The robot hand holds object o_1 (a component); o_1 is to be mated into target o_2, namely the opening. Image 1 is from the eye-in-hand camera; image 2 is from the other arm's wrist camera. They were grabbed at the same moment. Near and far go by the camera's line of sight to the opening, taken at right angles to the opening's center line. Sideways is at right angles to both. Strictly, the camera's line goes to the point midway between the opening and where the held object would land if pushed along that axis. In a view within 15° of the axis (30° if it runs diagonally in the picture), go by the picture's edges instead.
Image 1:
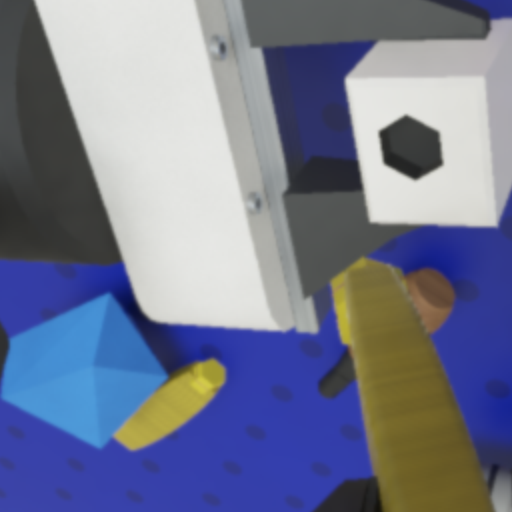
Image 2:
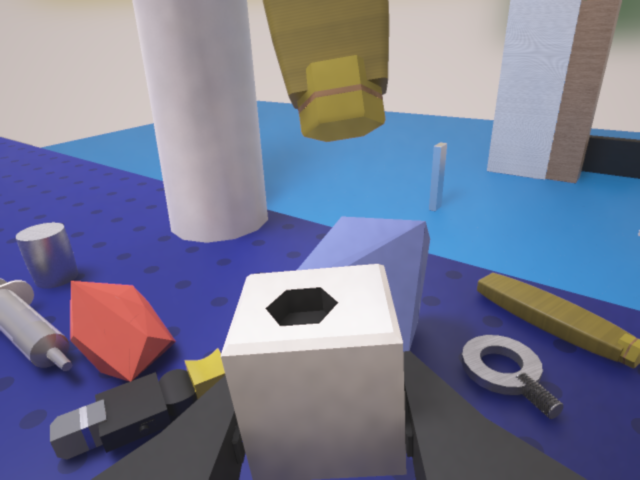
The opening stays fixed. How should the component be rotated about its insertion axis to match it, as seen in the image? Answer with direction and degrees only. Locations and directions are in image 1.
counterclockwise 2 degrees
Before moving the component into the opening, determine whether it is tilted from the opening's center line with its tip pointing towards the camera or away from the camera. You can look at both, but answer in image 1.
Away
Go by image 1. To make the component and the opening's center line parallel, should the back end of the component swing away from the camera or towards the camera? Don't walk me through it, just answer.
Away
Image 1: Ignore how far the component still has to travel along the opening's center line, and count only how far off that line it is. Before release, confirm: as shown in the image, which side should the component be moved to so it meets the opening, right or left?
Left
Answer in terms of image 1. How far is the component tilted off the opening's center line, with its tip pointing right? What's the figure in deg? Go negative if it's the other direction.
-21
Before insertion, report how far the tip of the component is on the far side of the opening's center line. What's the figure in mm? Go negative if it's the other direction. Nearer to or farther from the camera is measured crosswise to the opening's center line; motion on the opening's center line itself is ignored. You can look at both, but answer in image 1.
8
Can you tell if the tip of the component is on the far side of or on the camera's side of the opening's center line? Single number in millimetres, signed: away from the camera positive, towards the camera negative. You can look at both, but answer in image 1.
8
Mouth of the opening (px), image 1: [410, 148]
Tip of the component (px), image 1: [367, 290]
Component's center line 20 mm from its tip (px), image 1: [388, 361]
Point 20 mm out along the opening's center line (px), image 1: [377, 202]
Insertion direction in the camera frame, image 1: [0.24, -0.55, 0.80]
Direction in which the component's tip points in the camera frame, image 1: [-0.22, -0.47, 0.86]
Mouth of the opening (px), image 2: [301, 305]
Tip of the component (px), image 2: [343, 130]
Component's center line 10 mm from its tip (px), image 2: [334, 65]
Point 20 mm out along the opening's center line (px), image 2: [286, 202]
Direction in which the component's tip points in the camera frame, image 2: [0.13, 0.99, -0.03]
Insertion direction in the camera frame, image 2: [0.10, 0.90, 0.43]
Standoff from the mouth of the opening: 31 mm
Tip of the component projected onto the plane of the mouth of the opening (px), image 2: [357, 300]
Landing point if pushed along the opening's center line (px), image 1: [418, 197]
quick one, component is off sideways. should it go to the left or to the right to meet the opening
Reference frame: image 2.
to the left
